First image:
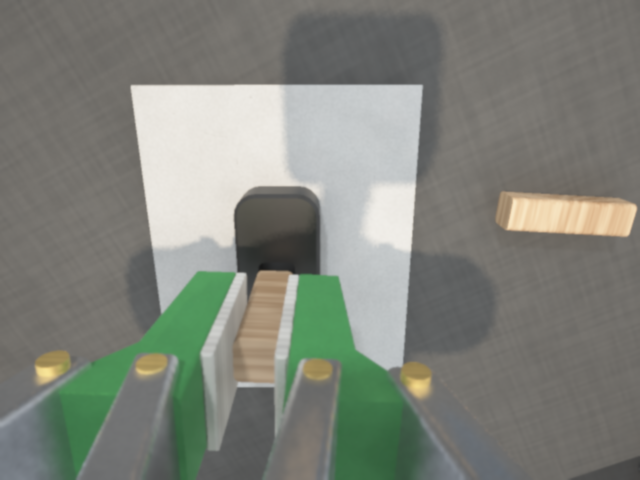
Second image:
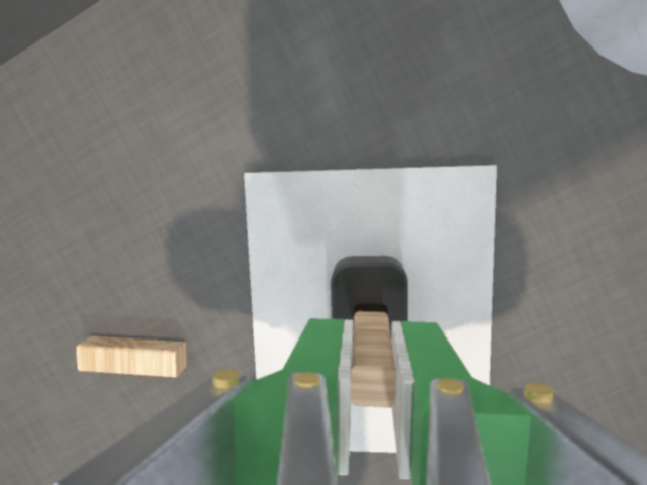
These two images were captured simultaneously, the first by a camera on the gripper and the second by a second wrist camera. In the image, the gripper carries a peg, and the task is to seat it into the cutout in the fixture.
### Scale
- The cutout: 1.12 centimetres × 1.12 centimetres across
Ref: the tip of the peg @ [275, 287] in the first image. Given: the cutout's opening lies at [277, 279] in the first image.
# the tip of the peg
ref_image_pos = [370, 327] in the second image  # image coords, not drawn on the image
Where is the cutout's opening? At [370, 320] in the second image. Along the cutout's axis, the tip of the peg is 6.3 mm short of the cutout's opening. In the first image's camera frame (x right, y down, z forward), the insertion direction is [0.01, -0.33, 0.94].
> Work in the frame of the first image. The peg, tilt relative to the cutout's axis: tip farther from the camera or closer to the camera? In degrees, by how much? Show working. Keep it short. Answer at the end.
If it were straight, the peg would be seen about 26° from end-on
It's seen about 26° from end-on
Its back end leans 26 - 26 = 0°
So: 0°
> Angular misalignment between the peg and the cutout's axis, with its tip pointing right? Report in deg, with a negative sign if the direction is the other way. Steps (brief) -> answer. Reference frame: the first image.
Tip at [275, 287]
30 mm back along its center line: [262, 343]
If it were straight, that would be at [261, 344]
The difference has a component of 0.1 px left
At about 4.39 px/mm, that's 0.1 / 4.39 = 0.0 mm
Its back end leans asin(0.0 / 30) = 0° that way
So: 0
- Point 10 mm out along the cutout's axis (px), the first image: [273, 294]
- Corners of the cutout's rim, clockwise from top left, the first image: [258, 262], [295, 262], [295, 296], [259, 296]
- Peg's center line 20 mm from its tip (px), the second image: [371, 355]
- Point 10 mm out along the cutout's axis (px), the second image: [371, 331]
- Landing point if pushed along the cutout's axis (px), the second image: [370, 321]
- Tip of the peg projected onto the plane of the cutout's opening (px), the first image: [277, 278]
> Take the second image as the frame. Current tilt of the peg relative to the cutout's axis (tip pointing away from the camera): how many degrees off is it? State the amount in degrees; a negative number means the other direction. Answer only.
0
